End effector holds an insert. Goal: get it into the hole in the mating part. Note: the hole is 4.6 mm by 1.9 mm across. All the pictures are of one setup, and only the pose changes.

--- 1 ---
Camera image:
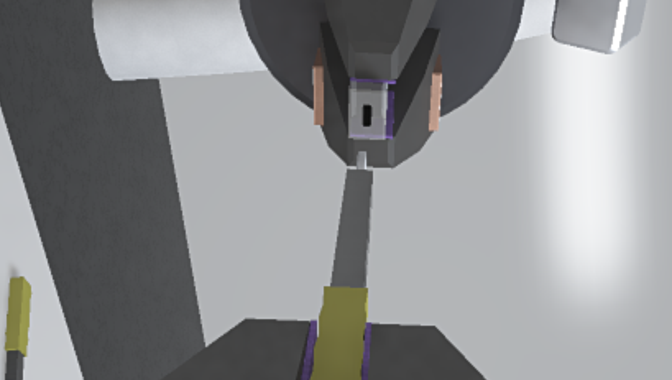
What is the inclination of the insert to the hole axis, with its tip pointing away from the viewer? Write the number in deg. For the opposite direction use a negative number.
0
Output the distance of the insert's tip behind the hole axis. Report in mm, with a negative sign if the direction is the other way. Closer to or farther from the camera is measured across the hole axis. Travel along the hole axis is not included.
0.0
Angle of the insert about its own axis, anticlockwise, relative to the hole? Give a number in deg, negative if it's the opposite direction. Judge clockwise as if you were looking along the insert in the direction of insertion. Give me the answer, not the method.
0
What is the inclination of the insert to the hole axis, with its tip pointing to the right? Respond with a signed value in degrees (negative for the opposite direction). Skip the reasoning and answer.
0
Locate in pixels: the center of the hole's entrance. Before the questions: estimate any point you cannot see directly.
[367, 115]
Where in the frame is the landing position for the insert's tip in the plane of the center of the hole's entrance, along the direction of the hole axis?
[367, 115]

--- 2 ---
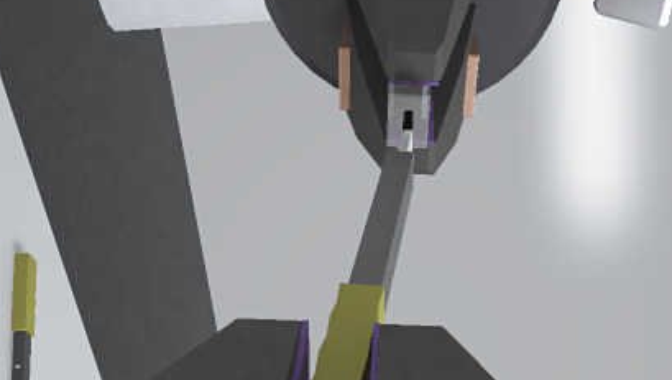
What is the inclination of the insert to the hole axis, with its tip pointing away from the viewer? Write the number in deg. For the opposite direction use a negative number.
0
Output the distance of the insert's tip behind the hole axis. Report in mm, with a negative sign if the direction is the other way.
0.0
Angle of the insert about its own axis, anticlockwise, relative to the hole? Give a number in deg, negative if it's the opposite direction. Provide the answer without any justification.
2
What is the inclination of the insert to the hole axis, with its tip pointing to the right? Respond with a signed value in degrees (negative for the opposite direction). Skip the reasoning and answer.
6
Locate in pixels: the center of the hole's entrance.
[408, 122]
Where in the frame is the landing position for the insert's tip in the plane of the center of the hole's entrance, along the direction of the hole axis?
[407, 122]

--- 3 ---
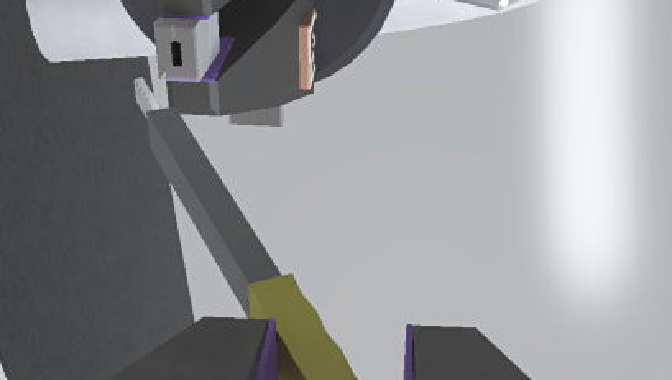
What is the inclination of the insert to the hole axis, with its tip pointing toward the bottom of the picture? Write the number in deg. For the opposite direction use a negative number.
-14
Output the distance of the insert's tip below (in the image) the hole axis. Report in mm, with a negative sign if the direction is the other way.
-1.5
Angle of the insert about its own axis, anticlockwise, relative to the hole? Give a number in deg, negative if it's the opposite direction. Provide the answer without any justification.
0
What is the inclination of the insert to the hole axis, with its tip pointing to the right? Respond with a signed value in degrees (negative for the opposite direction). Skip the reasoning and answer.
-28
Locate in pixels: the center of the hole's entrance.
[176, 54]
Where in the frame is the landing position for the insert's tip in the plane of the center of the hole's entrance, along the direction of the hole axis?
[175, 46]
